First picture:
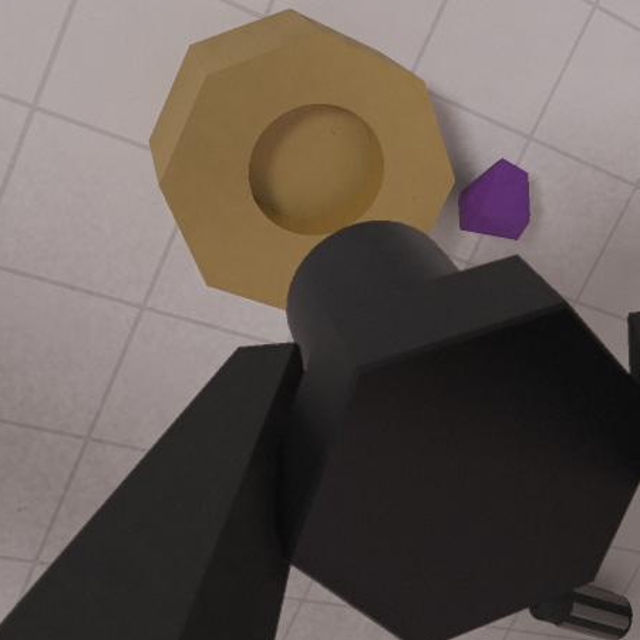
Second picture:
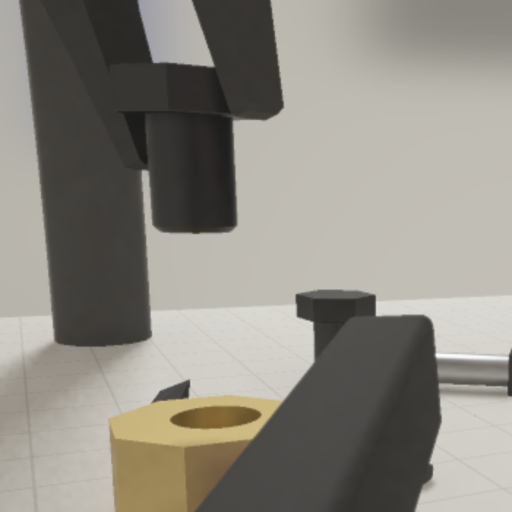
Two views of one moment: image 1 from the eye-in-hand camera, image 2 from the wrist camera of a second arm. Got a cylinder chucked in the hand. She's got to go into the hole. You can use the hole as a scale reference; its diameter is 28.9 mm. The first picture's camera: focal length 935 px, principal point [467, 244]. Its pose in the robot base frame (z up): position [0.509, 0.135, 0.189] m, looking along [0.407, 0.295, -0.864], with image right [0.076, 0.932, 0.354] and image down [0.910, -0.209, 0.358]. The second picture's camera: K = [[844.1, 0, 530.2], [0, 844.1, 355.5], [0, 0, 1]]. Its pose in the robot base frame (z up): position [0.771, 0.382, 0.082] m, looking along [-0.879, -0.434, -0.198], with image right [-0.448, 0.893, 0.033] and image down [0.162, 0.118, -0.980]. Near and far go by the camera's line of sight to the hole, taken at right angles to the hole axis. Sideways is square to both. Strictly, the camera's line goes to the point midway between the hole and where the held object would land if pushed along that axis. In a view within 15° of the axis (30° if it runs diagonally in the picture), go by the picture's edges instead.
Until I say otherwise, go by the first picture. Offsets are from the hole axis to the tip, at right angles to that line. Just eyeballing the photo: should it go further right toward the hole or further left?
It should go further right.
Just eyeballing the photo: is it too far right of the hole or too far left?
It's too far left.
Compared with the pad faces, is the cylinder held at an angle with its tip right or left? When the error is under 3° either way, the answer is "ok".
left
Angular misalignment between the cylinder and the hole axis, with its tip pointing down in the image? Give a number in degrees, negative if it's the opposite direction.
-1
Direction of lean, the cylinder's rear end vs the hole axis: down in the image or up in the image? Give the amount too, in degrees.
down, 1°
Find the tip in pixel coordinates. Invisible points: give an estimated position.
[368, 295]
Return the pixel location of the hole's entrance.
[318, 171]
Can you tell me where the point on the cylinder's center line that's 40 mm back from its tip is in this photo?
[459, 439]
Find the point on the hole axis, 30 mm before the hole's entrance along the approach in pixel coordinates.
[353, 218]
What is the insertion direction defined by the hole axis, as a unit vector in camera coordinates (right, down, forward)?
[-0.35, -0.36, 0.86]
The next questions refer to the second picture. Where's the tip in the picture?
[196, 231]
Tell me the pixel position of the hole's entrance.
[216, 416]
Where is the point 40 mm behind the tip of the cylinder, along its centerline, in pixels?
[188, 103]
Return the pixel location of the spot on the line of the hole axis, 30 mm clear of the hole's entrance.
[212, 328]
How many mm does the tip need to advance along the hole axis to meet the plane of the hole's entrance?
61 mm
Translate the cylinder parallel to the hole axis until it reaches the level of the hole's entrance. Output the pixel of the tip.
[204, 414]
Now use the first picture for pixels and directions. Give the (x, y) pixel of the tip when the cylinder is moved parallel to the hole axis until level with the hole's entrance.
[291, 176]
